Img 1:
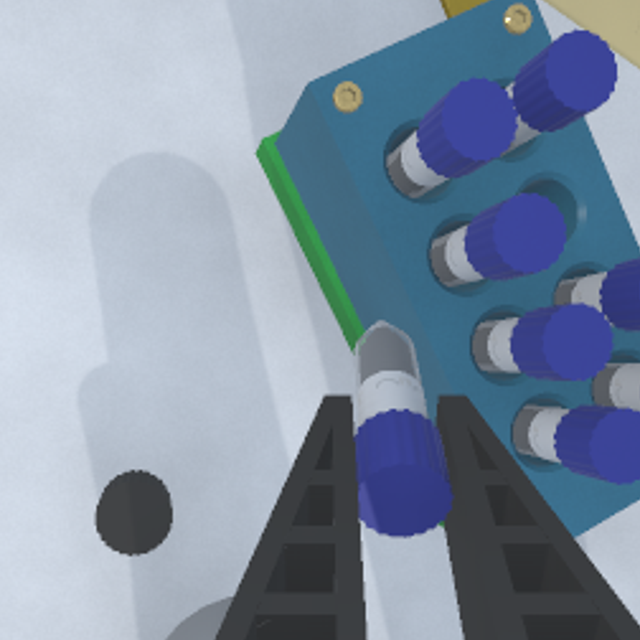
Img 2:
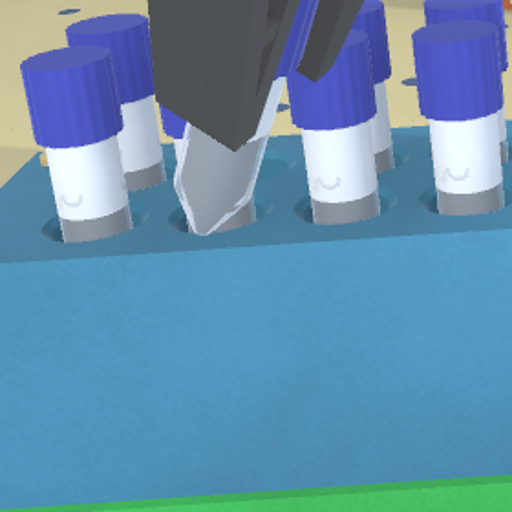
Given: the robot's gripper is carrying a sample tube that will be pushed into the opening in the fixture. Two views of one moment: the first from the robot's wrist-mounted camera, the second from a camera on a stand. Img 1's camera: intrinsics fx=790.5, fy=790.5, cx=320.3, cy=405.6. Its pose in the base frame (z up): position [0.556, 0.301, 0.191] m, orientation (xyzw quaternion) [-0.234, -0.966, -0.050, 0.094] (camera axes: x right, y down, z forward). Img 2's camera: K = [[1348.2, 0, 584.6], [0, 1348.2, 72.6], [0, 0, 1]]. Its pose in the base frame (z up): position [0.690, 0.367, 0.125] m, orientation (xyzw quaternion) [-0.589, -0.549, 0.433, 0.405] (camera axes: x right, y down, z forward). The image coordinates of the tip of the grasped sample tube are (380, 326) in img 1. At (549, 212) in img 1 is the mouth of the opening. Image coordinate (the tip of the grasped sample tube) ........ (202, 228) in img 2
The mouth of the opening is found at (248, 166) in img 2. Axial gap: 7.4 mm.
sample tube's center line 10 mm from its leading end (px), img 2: (214, 181)
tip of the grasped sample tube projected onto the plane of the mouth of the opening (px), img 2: (210, 277)

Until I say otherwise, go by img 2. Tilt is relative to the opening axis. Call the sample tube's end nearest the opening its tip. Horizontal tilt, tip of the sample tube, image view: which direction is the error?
Left

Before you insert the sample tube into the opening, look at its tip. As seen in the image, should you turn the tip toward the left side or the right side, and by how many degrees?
The right side, 15 degrees
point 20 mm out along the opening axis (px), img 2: (231, 54)
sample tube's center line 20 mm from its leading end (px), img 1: (388, 387)
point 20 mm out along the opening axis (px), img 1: (605, 191)
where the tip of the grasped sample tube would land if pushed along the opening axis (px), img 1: (370, 328)

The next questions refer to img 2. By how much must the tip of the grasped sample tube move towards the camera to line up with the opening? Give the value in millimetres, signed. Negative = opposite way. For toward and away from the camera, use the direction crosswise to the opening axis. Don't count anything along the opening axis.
-42.9

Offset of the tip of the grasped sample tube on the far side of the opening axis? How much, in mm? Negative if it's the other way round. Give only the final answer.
-42.9
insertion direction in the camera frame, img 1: [-0.21, -0.05, 0.98]

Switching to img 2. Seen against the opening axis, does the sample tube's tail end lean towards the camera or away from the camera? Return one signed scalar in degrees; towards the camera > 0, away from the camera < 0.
30

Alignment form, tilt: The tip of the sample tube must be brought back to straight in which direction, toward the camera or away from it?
The tip must be brought back 30° toward the camera.

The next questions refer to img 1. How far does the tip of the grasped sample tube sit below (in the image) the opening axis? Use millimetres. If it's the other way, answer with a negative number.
11.3

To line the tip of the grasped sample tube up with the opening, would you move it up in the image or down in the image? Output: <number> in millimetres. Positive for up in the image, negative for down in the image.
11.3
